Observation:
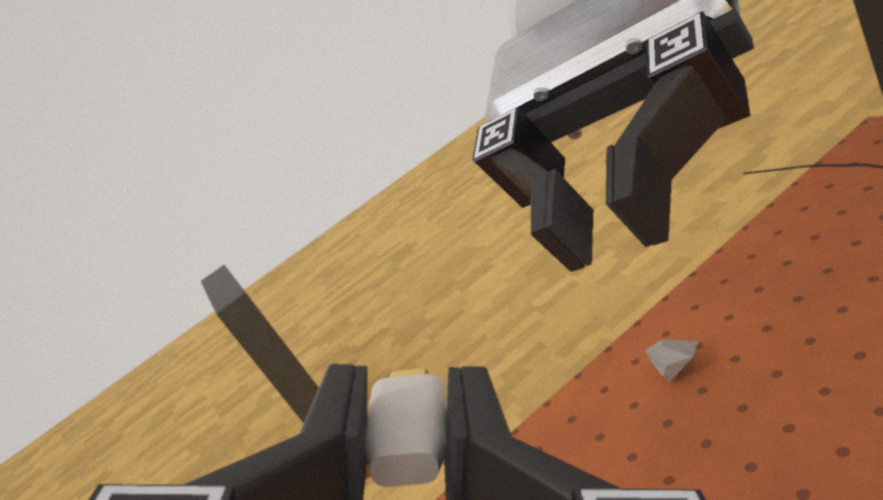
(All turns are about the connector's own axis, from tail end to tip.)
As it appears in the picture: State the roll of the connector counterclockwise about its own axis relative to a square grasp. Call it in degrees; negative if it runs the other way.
7.5
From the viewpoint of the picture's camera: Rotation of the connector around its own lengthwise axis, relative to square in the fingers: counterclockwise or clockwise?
Counterclockwise
